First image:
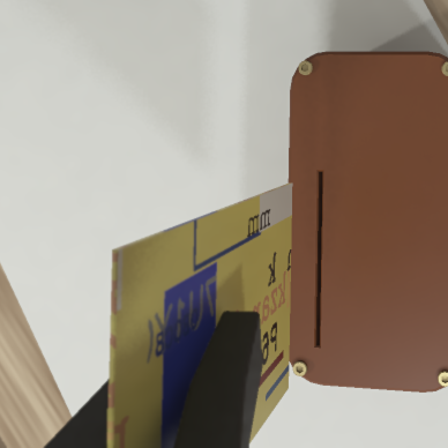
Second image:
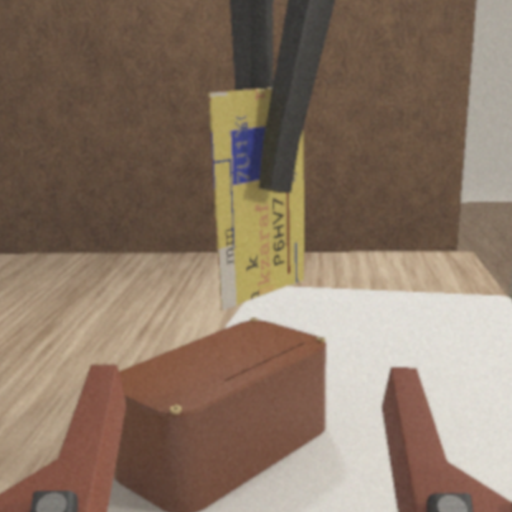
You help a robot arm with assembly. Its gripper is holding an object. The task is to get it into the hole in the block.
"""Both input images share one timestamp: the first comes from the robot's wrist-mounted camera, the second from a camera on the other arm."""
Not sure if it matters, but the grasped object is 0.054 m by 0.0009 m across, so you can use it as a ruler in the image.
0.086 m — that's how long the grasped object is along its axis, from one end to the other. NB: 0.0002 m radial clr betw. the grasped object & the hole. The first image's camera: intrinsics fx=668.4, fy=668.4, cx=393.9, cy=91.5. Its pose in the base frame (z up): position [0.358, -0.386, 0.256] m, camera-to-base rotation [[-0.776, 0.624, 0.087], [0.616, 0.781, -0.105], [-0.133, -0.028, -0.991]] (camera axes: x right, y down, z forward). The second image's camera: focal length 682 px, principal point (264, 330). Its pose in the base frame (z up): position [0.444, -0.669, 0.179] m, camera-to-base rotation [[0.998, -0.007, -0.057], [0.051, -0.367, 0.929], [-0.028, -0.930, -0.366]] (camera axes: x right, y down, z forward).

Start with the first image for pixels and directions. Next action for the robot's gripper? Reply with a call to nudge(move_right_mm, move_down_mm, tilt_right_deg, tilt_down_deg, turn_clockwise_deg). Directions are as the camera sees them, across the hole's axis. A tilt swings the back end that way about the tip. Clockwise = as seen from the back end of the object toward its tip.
nudge(0.1, 0.0, 0, 0, 0)
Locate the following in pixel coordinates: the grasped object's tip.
(289, 284)
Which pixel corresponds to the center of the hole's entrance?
(318, 258)
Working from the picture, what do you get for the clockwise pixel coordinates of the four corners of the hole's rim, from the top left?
(318, 174), (322, 174), (319, 343), (315, 342)
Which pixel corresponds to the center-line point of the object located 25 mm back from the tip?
(257, 313)
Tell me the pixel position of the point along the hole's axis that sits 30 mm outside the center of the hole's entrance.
(291, 283)
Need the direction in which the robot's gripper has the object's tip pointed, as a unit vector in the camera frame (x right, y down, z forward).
[0.13, 0.03, 0.99]
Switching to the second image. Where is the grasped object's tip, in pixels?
(265, 294)
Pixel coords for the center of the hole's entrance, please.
(266, 360)
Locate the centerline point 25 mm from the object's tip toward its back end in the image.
(263, 239)
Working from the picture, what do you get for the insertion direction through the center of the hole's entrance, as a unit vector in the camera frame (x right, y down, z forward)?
[0.03, 0.93, 0.37]
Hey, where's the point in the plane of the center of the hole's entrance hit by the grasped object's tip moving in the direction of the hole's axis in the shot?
(266, 360)
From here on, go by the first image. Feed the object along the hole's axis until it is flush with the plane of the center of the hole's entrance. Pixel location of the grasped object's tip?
(318, 258)
